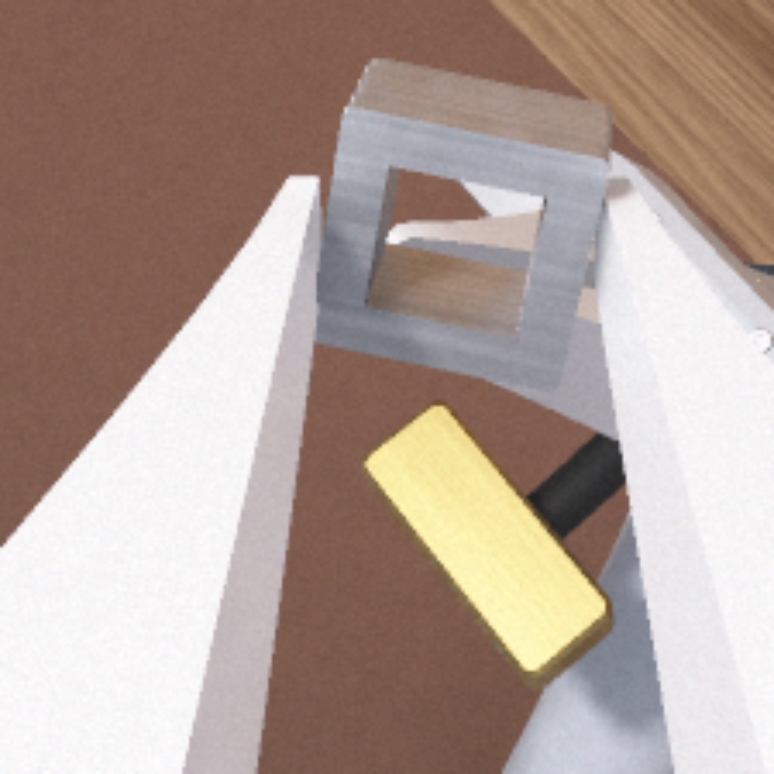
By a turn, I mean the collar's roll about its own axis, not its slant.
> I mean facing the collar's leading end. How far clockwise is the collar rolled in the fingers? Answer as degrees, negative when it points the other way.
-10
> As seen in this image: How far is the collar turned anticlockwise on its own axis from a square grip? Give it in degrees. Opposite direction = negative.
-10
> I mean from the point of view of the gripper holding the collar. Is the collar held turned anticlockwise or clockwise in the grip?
Clockwise
